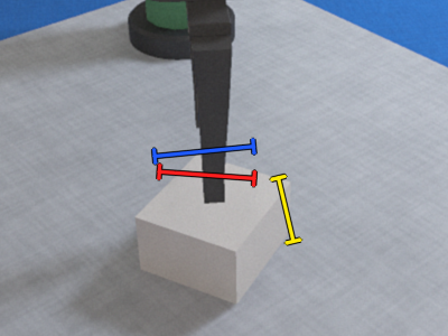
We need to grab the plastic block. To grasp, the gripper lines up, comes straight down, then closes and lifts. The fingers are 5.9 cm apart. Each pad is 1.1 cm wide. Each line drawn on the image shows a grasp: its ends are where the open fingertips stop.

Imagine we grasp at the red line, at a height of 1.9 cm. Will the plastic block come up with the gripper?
No.
